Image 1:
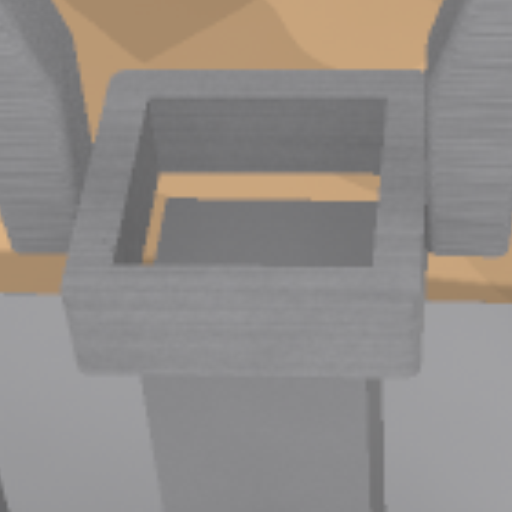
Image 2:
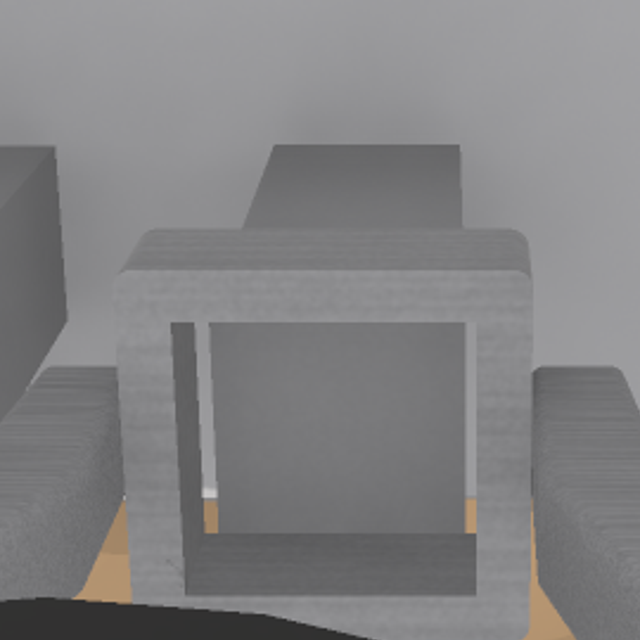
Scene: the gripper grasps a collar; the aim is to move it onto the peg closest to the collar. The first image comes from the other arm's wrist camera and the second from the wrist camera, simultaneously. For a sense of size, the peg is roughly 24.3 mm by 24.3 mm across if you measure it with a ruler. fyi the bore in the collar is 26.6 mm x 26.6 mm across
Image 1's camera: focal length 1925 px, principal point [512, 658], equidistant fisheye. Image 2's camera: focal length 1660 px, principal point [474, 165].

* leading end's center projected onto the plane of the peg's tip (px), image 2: [337, 406]
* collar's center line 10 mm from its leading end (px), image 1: [255, 188]
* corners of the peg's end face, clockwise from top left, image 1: [166, 198], [379, 201], [365, 359], [136, 354]
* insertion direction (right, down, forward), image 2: [-0.02, -0.27, 0.96]
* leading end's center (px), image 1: [262, 254]
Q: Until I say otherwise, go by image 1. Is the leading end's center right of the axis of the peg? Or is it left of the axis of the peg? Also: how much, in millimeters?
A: right, 0.3 mm
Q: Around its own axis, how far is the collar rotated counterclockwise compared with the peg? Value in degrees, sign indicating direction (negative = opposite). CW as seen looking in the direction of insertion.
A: 0
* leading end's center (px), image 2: [337, 408]
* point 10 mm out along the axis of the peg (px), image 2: [333, 479]
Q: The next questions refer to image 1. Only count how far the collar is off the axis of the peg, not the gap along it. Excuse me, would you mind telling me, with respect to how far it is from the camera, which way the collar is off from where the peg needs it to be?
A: Too far from the camera
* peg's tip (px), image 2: [340, 432]
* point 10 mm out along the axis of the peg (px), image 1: [256, 208]
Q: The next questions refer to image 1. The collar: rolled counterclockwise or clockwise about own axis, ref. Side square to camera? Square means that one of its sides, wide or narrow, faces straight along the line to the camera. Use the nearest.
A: clockwise
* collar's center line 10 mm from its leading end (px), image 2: [328, 454]
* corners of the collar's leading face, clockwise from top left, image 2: [137, 227], [529, 227], [525, 578], [157, 578]
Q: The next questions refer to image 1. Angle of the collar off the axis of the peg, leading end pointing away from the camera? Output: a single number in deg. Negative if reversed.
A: 0
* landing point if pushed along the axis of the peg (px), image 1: [262, 257]
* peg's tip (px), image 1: [261, 275]
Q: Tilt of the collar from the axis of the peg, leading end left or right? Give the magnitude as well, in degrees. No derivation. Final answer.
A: right, 1°
